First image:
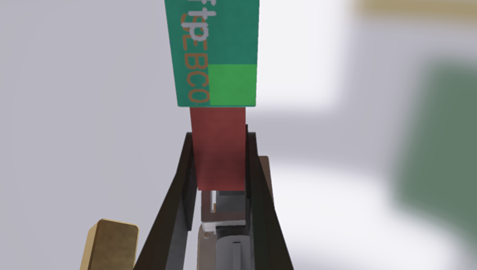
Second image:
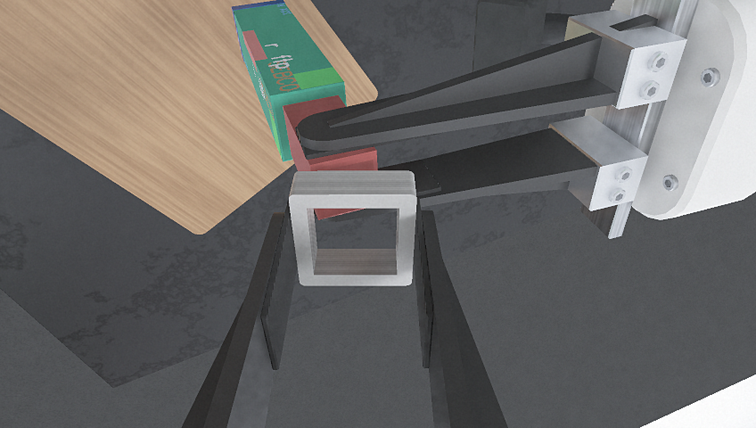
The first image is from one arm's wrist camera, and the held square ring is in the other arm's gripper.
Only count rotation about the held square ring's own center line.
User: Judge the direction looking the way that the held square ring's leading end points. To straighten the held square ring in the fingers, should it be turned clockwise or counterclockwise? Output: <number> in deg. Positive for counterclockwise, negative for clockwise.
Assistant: 1
